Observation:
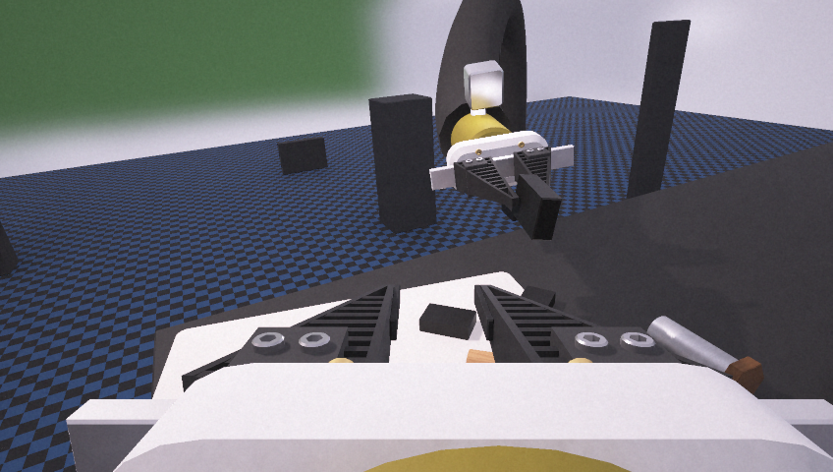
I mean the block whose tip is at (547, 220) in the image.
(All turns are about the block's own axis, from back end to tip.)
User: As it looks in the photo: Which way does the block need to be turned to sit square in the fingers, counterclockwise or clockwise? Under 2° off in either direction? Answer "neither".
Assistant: Counterclockwise
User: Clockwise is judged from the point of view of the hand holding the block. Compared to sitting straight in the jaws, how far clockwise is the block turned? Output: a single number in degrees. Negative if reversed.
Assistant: -14
